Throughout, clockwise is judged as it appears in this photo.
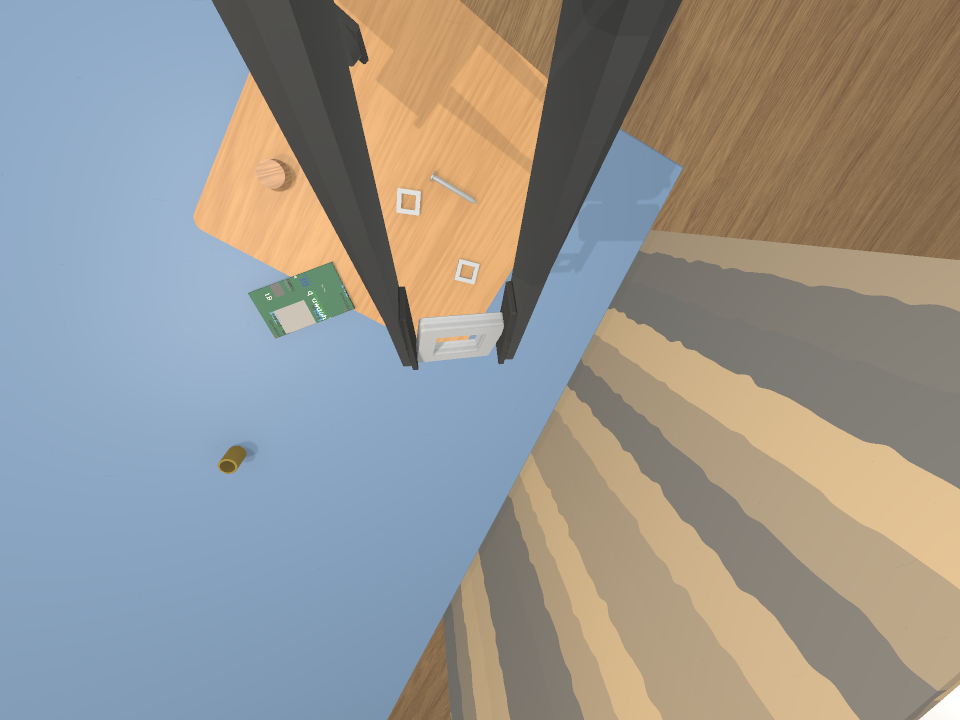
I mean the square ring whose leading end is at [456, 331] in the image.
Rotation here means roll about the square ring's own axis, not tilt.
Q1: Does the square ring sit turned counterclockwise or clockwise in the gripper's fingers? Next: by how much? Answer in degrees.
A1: Clockwise, 8°
